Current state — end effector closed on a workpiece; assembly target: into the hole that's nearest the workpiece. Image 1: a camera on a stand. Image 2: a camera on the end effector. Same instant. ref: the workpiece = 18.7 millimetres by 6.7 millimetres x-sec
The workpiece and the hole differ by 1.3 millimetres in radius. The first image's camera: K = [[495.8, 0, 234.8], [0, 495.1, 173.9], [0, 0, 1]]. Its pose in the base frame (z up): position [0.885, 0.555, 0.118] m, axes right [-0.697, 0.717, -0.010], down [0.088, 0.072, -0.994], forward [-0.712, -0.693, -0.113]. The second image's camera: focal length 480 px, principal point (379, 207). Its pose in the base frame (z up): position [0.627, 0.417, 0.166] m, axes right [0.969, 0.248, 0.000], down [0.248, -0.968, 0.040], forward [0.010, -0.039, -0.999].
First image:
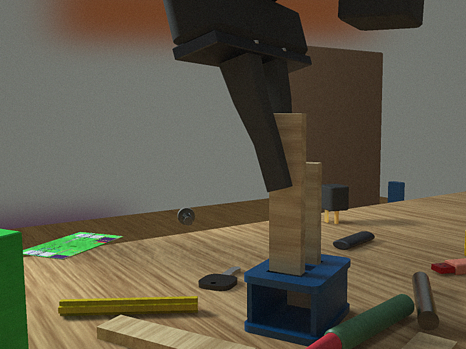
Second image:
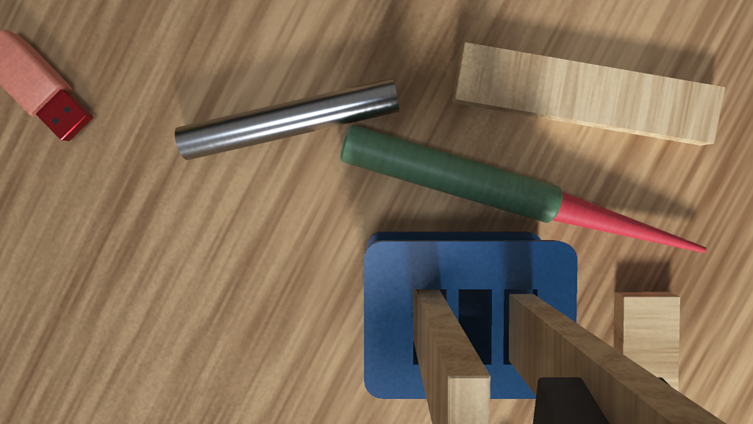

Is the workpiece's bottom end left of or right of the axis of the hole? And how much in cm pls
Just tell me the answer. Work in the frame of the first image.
Right, 0.01 cm
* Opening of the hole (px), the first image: (286, 272)
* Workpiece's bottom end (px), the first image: (286, 271)
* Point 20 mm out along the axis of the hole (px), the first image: (286, 236)
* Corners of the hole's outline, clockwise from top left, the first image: (265, 271), (272, 267), (308, 272), (301, 277)
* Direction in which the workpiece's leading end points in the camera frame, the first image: [0.01, 0.99, 0.12]
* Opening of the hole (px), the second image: (520, 327)
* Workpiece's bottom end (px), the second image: (520, 326)
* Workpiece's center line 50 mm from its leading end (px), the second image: (604, 407)
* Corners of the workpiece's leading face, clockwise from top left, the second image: (509, 293), (532, 293), (532, 359), (508, 359)
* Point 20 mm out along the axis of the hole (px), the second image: (544, 351)
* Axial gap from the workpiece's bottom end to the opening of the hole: 0.02 cm
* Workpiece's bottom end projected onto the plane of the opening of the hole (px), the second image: (520, 326)
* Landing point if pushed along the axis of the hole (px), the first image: (286, 272)
